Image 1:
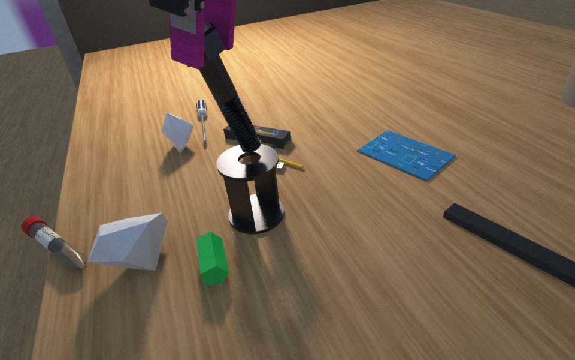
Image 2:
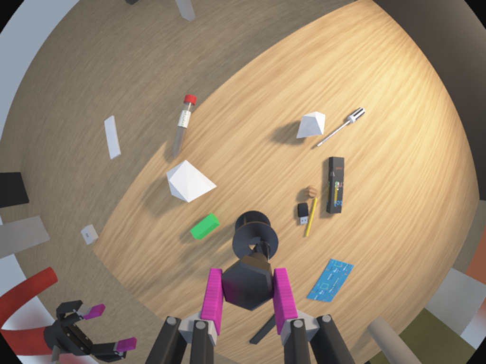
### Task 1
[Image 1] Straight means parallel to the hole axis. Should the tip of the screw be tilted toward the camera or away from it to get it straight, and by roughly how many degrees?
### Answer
Toward the camera, 3°

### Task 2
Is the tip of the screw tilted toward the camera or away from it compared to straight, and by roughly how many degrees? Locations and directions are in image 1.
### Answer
Away from the camera, 3°

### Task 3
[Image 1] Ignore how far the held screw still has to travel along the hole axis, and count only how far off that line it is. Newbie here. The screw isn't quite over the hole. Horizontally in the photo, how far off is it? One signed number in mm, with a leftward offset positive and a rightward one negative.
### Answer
-4 mm

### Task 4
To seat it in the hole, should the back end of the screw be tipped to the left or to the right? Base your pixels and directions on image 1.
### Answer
right

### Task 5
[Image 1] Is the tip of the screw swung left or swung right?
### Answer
It's swung right.

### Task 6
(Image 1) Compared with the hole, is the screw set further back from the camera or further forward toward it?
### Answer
Further back
